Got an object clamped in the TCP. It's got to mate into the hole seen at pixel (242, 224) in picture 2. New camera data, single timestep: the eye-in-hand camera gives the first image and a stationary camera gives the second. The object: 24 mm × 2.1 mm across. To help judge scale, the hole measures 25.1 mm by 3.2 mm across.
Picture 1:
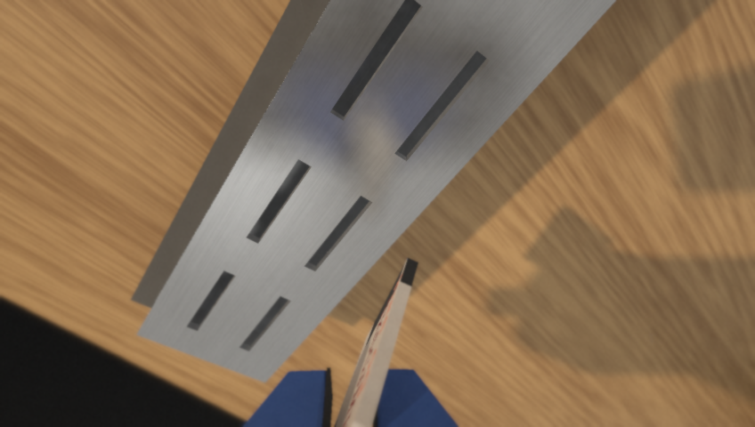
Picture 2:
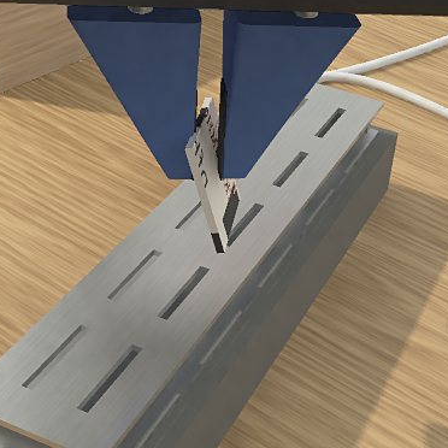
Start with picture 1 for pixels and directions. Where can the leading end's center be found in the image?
[390, 302]
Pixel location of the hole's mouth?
[439, 110]
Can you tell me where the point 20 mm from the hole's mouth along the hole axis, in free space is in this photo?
[455, 156]
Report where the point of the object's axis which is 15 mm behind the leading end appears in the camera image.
[369, 365]
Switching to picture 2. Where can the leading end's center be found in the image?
[229, 225]
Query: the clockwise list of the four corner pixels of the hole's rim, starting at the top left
[255, 202], [264, 205], [229, 246], [220, 243]
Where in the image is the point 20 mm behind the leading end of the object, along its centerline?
[211, 162]
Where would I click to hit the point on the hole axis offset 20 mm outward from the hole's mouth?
[246, 169]
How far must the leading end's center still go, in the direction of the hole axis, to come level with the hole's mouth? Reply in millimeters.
22.0 mm
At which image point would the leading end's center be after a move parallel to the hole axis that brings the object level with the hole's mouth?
[225, 287]
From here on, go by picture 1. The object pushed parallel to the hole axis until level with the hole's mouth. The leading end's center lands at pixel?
[386, 233]
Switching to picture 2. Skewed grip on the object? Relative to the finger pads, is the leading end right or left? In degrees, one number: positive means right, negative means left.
16.3
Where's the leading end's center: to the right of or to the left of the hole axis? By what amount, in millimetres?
left, 4.0 mm
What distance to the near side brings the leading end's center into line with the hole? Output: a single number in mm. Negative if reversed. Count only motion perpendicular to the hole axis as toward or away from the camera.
-31.4
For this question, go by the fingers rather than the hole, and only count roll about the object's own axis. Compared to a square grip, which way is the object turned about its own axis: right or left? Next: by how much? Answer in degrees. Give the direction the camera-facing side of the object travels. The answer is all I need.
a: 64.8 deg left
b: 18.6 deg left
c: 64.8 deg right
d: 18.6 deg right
b
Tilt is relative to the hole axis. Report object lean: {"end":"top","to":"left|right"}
{"end":"top","to":"left"}
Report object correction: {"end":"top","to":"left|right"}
{"end":"top","to":"right"}
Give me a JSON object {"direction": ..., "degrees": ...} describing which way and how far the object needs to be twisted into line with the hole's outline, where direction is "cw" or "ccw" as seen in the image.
{"direction": "cw", "degrees": 16.2}
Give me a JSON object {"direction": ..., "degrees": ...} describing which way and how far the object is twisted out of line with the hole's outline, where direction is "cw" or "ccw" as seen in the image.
{"direction": "ccw", "degrees": 16.2}
